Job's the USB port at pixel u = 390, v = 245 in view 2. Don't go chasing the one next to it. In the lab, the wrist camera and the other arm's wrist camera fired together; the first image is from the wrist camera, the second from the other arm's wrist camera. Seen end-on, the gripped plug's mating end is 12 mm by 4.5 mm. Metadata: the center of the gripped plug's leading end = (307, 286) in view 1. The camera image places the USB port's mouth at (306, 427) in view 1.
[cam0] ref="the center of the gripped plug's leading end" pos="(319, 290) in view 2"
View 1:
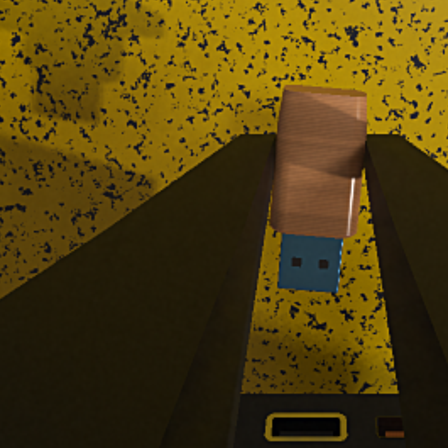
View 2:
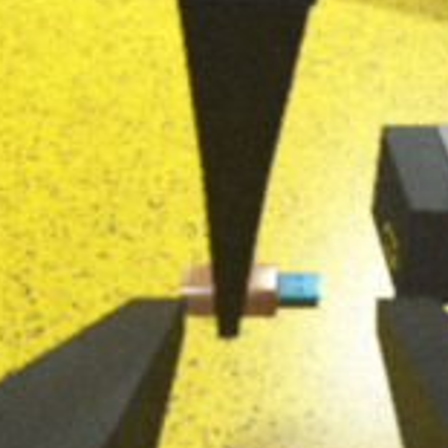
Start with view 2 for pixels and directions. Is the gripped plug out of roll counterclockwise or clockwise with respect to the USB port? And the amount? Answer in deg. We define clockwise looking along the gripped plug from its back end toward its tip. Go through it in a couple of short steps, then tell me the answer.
Across its tip, its midline runs from (319, 296) to (319, 283)
Matched to the USB port, that would run from (319, 296) to (319, 283)
So it's rolled about 0°
So: 0°
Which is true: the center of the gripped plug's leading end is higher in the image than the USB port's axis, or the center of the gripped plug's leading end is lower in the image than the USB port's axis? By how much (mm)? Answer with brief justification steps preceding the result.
Tip at (319, 290), USB port at (390, 245)
Gap along the axis ≈ 18.7 mm
Pushed straight in, it lands at (384, 290)
Its miss has a component of 45.0 px down in the image
Scale that way ≈ 3.55 px/mm
Offset = 45.0 / 3.55 = 12.7 mm
So: Lower, 12.7 mm
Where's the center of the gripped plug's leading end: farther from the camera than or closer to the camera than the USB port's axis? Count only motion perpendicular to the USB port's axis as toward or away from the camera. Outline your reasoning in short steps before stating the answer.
View 2: tip at (319, 290), USB port at (390, 245)
View 1: tip at (307, 286), USB port at (306, 427)
Let g be the gap along the axis, d the offset away from view 2's camera, and s the offset downward in view 2
s ≈ 12.7 mm
In view 2 it looks 20.2 mm out along the axis: 0.98 g + 0.21 d - 0.01 s = 20.2
In view 1 it looks 0.4 mm across the axis (right is positive): 0.82 d - 0.57 s = 0.4
Solving: g = 18.7 mm, d = 9.3 mm
So: Farther
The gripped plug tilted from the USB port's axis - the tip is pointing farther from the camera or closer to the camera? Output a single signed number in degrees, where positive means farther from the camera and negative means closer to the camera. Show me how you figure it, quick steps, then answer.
If it were straight, the gripped plug would be seen about 82° from end-on
It's seen about 89° from end-on
Its back end leans 89 - 82 = 7° farther from the camera, so its tip points closer to the camera
So: -7
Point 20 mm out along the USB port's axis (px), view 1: (305, 324)
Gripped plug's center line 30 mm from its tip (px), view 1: (321, 137)
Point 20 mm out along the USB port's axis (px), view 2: (319, 244)
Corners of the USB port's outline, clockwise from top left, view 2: (387, 225), (395, 251), (393, 265), (385, 239)
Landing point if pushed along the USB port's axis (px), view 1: (308, 371)
